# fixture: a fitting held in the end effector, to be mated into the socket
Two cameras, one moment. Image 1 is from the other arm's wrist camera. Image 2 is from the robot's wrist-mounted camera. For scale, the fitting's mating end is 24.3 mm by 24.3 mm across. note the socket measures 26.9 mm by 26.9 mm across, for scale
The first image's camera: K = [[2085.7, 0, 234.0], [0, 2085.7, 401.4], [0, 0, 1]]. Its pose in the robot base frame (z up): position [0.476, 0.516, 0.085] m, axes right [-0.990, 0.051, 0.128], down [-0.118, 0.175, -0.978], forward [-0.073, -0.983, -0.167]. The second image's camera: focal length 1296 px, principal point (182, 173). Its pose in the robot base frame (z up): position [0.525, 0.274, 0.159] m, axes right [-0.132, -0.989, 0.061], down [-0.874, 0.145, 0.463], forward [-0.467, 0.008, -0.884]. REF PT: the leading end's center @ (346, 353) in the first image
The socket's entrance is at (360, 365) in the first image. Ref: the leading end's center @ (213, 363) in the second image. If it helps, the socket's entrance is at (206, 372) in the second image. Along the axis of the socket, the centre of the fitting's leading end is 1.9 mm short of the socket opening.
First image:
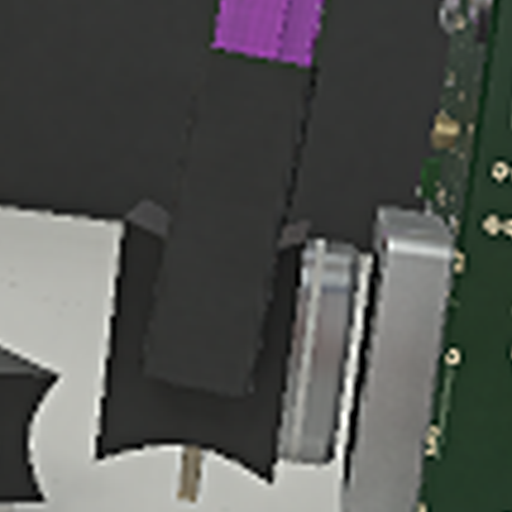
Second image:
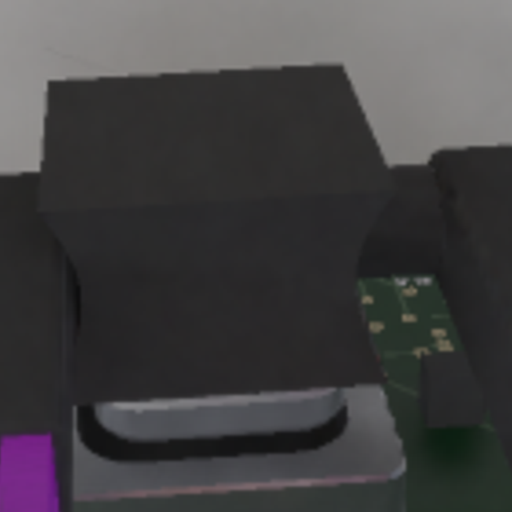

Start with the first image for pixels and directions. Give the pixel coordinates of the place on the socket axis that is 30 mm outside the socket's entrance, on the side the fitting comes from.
(107, 331)

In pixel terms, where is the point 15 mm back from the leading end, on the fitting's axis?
(219, 336)

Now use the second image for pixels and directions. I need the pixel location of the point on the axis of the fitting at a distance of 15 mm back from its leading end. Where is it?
(209, 237)

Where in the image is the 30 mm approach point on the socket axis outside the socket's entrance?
(199, 111)

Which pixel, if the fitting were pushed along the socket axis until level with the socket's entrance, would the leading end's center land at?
(214, 378)

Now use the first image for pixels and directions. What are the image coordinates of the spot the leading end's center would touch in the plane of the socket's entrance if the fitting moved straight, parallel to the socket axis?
(362, 355)

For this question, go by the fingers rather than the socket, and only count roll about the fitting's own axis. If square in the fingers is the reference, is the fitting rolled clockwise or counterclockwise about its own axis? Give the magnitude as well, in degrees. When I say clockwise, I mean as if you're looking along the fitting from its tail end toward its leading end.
0 degrees

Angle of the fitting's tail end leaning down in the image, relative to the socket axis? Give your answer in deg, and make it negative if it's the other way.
0

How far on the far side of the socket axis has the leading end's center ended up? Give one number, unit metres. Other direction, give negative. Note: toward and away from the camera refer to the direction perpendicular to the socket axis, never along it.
0.0005
